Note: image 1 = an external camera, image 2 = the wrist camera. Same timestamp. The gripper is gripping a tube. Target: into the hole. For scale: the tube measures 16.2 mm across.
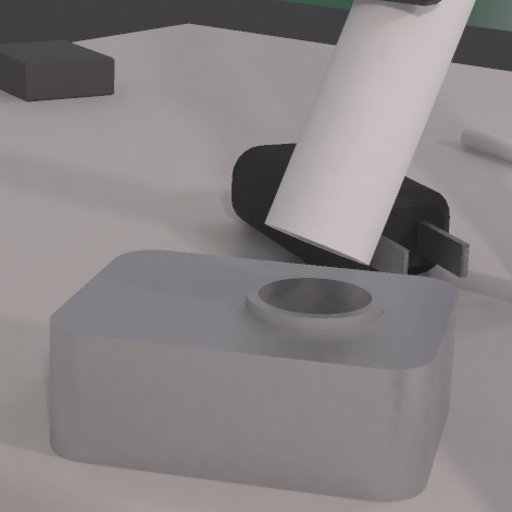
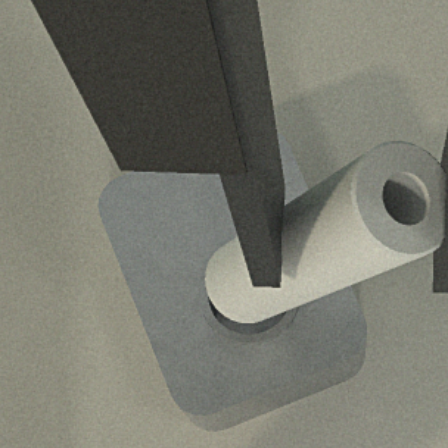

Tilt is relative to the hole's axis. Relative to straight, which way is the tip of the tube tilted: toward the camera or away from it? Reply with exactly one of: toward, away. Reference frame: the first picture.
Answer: toward

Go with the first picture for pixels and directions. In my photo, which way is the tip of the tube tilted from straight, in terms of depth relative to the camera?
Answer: Toward the camera

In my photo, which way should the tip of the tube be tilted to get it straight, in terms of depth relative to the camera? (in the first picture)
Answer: Away from the camera

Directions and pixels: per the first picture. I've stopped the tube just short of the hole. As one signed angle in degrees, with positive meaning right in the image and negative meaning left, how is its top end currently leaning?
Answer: 19.2°
